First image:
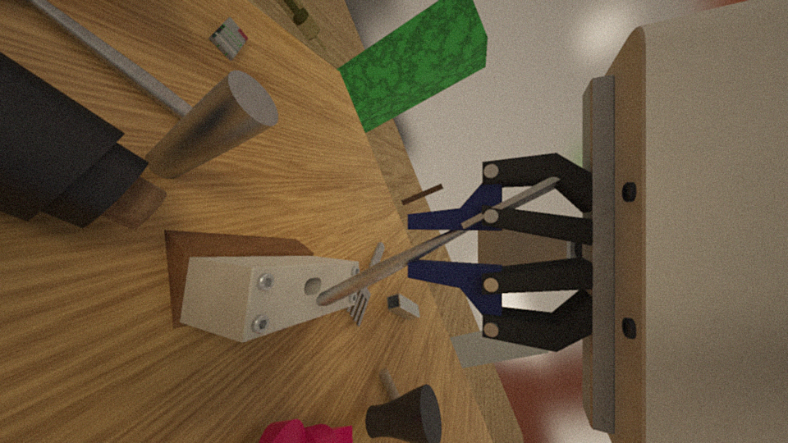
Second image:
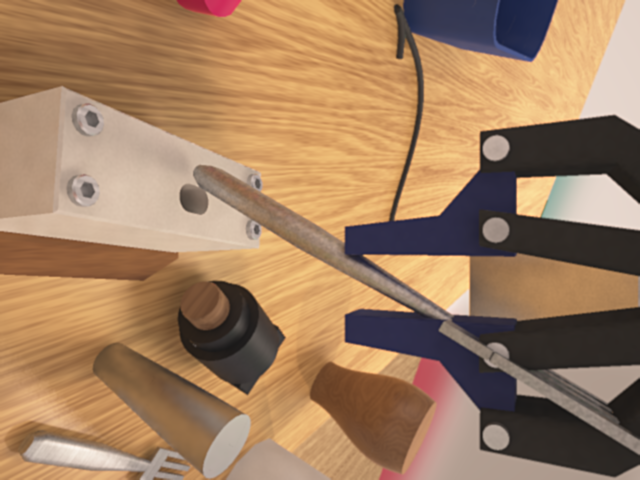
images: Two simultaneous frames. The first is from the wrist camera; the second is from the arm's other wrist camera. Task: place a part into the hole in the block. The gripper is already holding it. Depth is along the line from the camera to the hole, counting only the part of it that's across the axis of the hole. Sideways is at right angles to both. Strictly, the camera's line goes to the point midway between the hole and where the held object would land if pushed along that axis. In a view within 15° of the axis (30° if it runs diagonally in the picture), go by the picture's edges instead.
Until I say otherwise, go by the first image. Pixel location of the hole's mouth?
[313, 286]
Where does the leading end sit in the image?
[320, 301]
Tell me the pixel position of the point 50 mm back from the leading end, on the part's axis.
[410, 255]
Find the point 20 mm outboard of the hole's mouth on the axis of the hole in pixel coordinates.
[349, 292]
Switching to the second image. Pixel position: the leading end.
[201, 172]
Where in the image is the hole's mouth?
[194, 199]
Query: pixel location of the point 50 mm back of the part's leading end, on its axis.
[351, 262]
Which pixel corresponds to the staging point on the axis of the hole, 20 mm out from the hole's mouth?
[255, 193]
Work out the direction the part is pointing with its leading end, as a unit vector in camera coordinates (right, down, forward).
[-0.78, -0.47, 0.41]
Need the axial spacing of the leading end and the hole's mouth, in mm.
3.8 mm
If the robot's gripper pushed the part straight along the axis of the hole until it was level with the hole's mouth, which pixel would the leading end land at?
[190, 173]
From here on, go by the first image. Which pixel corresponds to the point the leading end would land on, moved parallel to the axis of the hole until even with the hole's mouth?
[314, 300]
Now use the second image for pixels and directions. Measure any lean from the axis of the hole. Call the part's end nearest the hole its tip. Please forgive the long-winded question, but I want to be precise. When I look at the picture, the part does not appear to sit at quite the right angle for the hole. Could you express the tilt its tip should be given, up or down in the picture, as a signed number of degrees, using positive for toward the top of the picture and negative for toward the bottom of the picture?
-30°
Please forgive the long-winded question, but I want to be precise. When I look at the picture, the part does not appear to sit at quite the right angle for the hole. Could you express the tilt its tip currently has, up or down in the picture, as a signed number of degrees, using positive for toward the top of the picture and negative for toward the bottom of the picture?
+30°
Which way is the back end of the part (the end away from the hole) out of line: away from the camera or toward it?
Toward it
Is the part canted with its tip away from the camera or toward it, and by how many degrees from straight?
Tip away from the camera, 8°
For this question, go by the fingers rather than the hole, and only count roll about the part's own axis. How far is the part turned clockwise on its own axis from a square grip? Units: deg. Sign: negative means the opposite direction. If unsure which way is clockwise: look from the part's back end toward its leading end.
5
